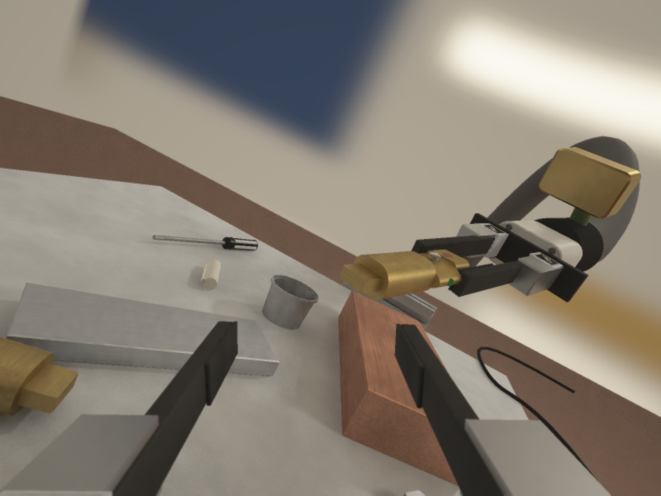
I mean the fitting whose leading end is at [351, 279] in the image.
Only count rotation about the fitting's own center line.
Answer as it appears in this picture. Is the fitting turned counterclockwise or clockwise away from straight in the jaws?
counterclockwise
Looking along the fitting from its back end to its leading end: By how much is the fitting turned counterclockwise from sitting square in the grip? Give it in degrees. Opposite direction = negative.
-8
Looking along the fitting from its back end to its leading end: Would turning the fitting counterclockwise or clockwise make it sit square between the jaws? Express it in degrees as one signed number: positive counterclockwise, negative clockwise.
+8
